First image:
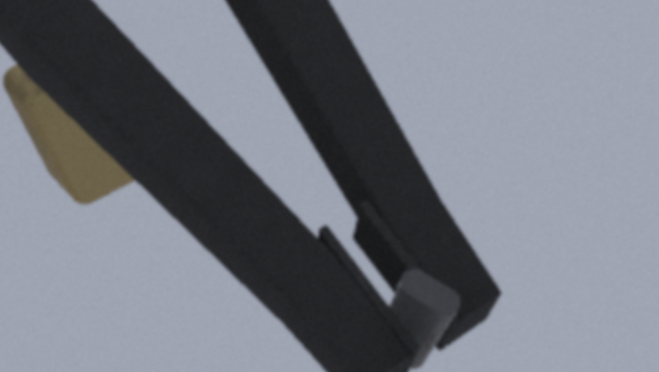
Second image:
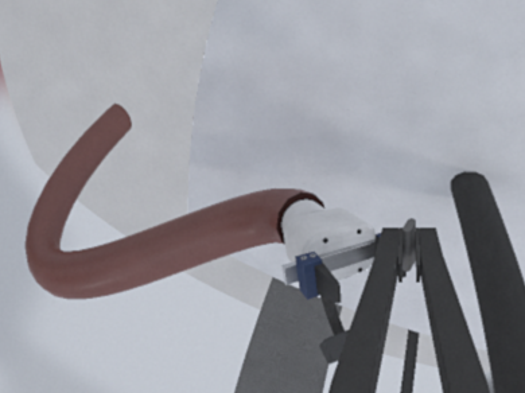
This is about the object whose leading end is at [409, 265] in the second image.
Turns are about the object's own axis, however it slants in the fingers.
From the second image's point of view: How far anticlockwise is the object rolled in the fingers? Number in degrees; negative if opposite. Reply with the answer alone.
-22.5
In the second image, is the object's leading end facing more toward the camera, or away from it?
Away
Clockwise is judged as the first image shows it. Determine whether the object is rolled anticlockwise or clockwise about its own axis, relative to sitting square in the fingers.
Anticlockwise
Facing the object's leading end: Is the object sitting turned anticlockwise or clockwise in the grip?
Anticlockwise
